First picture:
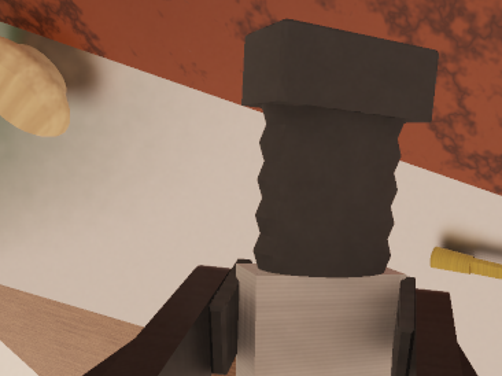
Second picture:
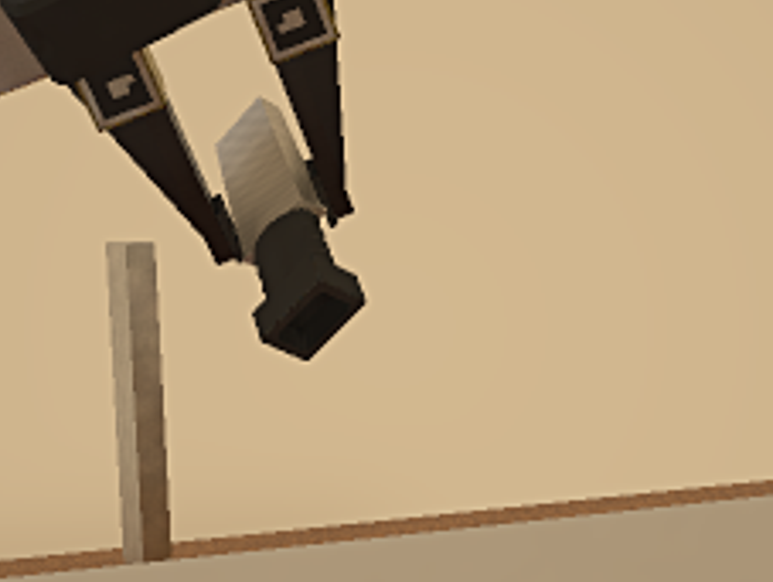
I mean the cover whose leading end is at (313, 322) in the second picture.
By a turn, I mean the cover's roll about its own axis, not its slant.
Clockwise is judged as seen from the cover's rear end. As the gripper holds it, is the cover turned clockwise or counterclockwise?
Clockwise
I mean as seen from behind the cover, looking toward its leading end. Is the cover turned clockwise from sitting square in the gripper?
Yes
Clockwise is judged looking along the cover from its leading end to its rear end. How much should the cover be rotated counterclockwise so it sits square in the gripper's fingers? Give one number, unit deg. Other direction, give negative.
-32
